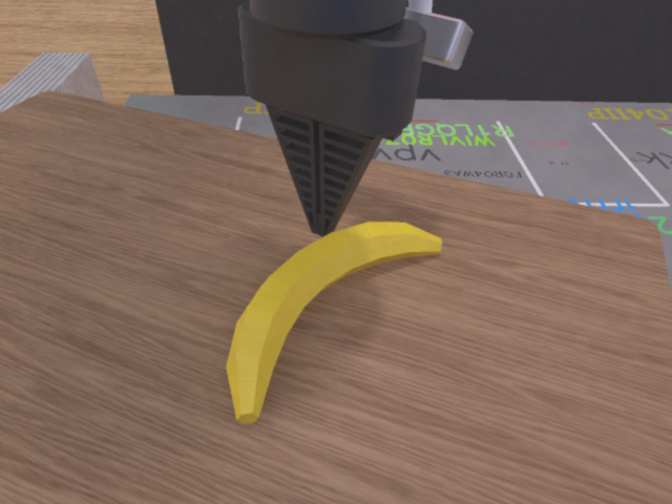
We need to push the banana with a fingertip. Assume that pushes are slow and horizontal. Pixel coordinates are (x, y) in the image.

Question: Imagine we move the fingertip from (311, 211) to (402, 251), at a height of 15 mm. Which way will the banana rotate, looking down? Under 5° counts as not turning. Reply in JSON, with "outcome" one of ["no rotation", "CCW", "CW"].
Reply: {"outcome": "CW"}
